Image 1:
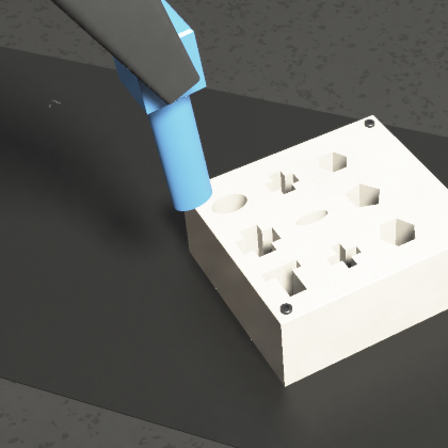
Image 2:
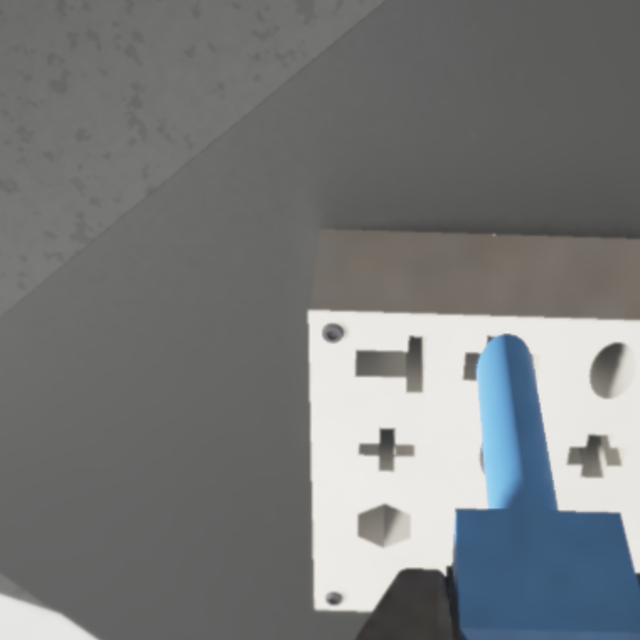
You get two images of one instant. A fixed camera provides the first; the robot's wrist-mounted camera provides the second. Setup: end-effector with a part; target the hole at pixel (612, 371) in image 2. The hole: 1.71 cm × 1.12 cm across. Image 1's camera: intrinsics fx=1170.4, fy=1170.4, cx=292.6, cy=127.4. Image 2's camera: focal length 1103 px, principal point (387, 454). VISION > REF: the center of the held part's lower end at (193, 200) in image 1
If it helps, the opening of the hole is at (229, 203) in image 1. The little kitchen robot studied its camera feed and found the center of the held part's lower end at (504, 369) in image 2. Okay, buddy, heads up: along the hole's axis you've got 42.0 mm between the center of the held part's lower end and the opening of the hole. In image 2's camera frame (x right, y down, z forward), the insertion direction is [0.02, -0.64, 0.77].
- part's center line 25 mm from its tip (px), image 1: (181, 155)
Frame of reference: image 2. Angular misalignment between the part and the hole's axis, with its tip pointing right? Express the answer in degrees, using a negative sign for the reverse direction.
-1
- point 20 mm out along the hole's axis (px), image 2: (625, 422)
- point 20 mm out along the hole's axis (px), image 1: (226, 170)
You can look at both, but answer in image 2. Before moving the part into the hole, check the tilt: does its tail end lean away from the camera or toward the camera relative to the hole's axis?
toward
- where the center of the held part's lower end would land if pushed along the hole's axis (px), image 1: (202, 273)
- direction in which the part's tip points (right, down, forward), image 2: [0.03, -0.55, 0.83]
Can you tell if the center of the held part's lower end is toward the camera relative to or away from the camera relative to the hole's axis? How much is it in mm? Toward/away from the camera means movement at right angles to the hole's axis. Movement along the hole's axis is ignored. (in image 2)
37 mm toward
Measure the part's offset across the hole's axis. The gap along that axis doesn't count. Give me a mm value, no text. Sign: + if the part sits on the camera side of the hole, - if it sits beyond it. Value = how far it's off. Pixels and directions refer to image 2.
37
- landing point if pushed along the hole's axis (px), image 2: (492, 261)
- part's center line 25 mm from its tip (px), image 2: (513, 438)
